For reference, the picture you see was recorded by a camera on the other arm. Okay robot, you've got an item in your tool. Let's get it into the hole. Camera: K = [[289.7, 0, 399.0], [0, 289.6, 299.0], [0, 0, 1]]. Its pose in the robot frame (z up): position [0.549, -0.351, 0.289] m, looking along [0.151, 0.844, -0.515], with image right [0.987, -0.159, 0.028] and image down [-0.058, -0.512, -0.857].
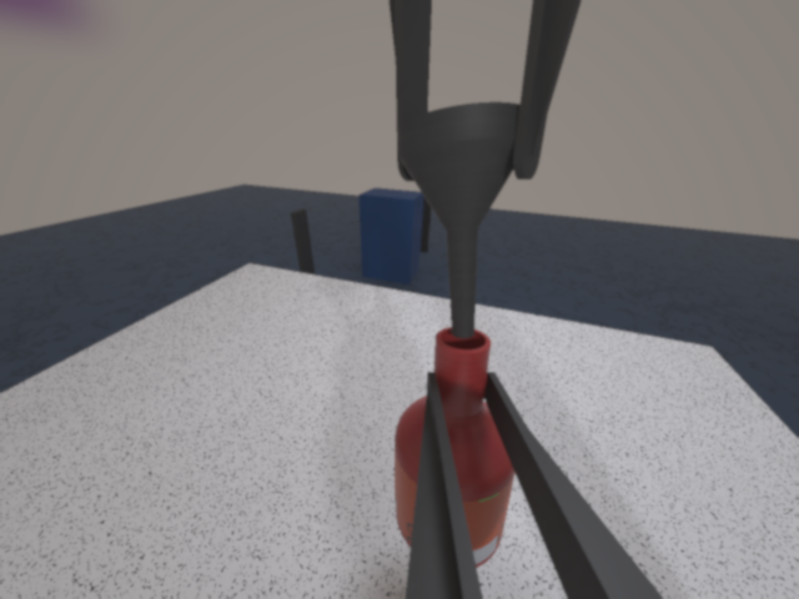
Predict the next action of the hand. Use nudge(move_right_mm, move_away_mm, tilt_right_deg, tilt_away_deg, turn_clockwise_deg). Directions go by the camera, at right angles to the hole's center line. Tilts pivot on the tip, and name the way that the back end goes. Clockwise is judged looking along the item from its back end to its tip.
nudge(0.1, -3.2, 5, -3, 0)
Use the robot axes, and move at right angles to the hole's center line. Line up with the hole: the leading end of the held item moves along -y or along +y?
-y
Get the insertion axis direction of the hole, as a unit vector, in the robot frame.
[0.00, -0.17, -0.98]
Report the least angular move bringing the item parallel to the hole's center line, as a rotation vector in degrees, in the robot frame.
[4, 3, -1]
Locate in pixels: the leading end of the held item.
(463, 333)
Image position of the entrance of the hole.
(462, 338)
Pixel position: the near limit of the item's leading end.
(462, 338)
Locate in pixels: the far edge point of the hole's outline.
(463, 328)
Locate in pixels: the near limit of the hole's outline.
(461, 349)
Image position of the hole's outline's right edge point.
(486, 340)
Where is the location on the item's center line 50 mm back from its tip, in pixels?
(462, 227)
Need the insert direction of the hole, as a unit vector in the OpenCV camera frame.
[0.00, 0.93, 0.36]
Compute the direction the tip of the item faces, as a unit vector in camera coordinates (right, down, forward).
[0.07, 0.95, 0.30]
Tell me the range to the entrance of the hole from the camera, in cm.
14.1 cm
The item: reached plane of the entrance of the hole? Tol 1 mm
Yes
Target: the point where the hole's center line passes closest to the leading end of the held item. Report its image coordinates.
(462, 336)
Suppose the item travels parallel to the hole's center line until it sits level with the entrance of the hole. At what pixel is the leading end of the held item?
(462, 334)
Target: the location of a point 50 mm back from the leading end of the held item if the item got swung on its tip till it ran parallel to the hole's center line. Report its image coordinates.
(472, 227)
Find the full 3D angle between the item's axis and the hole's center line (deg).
5.7°
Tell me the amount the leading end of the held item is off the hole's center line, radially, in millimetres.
3.2 mm
